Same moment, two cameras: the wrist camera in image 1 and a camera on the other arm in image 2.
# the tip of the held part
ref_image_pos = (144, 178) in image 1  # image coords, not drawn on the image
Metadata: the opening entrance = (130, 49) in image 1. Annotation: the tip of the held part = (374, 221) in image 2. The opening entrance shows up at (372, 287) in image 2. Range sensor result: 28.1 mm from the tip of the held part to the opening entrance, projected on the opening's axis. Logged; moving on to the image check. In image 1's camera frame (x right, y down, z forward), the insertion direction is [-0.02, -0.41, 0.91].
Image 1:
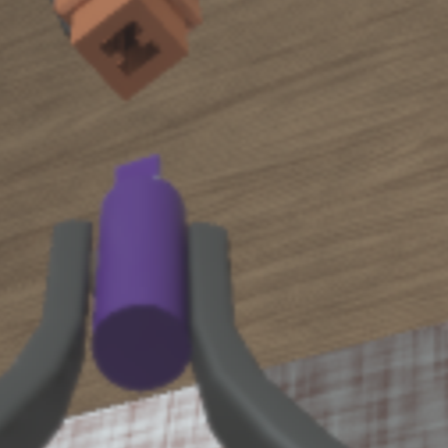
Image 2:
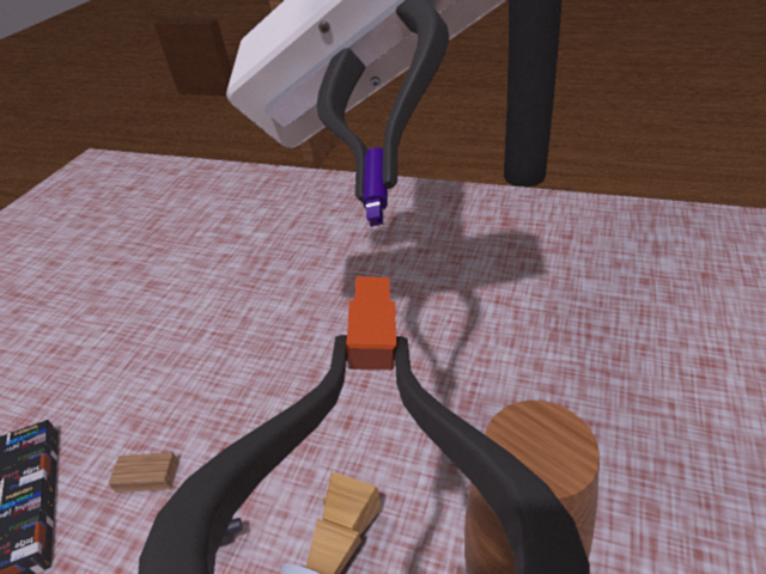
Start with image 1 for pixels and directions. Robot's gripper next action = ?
Swing the held part's tail end 2 degrees to the right and 3 degrees further from the camera, pivoting on its tip. Twist it 20 degrees anticlockwise, as seen from its tail end. Shift the held part 0.7 mm to the left and 1.3 mm nearer to the camera. Then guide it straight in.
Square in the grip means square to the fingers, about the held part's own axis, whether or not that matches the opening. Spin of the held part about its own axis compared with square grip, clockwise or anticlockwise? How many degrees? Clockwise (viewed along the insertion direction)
21 degrees anticlockwise
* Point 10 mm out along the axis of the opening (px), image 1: (132, 87)
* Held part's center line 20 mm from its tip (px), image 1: (142, 281)
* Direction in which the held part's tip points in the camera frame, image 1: [0.02, -0.37, 0.93]
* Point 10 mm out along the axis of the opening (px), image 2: (373, 261)
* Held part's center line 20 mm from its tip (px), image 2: (376, 177)
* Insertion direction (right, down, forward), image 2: [-0.01, 0.79, -0.62]
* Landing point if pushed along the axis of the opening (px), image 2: (373, 290)
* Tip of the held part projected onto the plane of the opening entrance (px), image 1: (137, 59)
